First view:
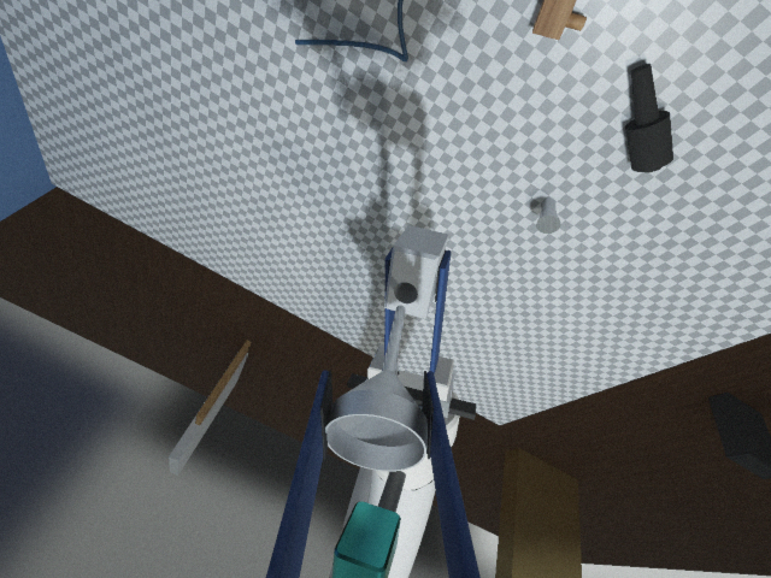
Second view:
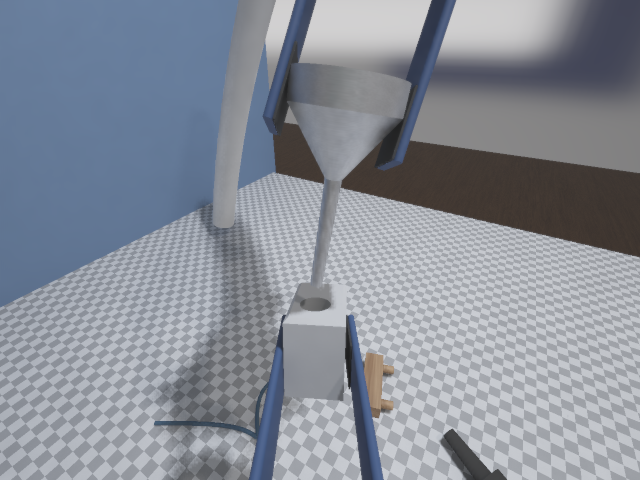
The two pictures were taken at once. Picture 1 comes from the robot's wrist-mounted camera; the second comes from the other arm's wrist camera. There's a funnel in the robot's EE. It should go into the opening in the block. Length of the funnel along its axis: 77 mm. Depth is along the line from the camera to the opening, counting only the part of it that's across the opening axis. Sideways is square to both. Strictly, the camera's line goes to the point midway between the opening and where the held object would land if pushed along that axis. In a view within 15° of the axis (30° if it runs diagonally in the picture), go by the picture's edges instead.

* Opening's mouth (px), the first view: (405,293)
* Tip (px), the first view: (400,308)
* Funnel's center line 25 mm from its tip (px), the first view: (394,342)
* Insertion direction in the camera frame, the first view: [0.29, -0.46, 0.84]
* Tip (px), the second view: (316,283)
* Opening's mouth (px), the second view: (315,304)
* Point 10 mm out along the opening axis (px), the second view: (315,282)
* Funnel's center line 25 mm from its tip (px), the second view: (325,228)
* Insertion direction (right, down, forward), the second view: [-0.01, 0.97, 0.25]
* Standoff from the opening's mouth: 10.9 mm
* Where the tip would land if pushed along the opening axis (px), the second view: (316,308)
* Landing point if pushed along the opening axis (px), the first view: (405,298)
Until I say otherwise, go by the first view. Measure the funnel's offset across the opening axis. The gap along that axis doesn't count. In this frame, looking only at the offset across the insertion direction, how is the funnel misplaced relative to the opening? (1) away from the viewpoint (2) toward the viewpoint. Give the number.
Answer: 1
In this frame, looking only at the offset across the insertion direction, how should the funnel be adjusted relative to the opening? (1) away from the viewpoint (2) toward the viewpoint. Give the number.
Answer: 2
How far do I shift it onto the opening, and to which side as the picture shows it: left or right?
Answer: 1.6 mm to the left
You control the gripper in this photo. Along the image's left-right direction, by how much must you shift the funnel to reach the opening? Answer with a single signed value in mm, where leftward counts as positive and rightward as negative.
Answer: +1.6 mm
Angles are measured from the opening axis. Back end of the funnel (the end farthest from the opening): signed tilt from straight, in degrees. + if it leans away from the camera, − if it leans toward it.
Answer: 6°
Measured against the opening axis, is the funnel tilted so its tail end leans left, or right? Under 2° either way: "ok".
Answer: Right
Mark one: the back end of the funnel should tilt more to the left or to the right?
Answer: left
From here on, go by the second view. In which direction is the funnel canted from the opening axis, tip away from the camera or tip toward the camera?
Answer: Away
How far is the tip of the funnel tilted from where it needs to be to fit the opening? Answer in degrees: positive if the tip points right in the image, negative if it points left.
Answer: -8°
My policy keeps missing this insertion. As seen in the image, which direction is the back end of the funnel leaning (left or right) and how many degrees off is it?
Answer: Right, 8 degrees
